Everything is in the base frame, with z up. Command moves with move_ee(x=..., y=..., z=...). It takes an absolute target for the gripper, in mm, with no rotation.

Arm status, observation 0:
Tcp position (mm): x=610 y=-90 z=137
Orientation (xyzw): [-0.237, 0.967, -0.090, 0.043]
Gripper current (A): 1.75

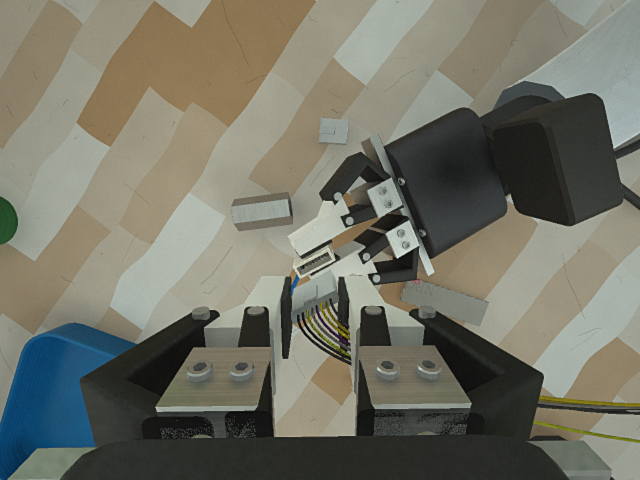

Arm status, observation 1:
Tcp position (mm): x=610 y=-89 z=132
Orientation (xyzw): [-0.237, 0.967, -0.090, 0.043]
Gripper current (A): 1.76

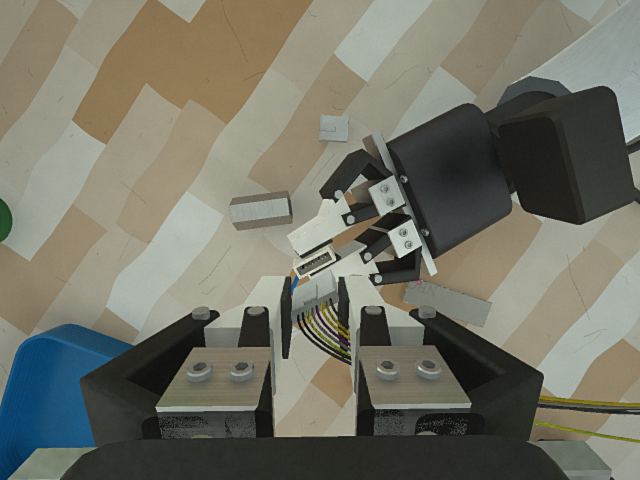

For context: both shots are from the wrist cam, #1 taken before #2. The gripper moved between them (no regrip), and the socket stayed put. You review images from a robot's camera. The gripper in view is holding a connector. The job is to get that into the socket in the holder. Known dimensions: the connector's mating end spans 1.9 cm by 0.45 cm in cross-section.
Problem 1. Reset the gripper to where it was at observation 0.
move_ee(x=610, y=-90, z=137)
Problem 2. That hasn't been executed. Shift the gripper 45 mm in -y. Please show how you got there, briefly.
Now at x=610 y=-89 z=132
Move by x=0 y=-45 z=0
x: 610 + 0 = 610
y: -89 - 45 = -134
z: 132 + 0 = 132
=> move_ee(x=610, y=-134, z=132)
